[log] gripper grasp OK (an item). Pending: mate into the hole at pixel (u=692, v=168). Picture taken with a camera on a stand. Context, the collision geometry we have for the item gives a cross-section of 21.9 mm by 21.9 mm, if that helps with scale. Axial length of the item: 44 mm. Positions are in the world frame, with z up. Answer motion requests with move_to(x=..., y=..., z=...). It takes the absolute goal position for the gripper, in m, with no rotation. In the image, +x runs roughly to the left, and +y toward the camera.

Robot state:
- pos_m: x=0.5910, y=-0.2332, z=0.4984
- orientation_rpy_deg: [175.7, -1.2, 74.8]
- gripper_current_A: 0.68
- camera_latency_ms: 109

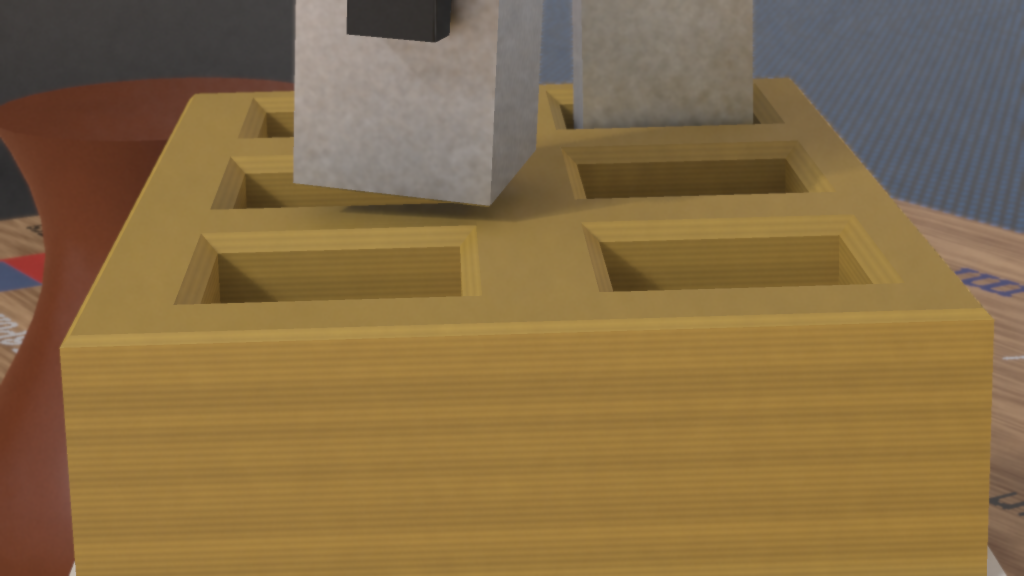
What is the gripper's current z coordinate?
0.4984
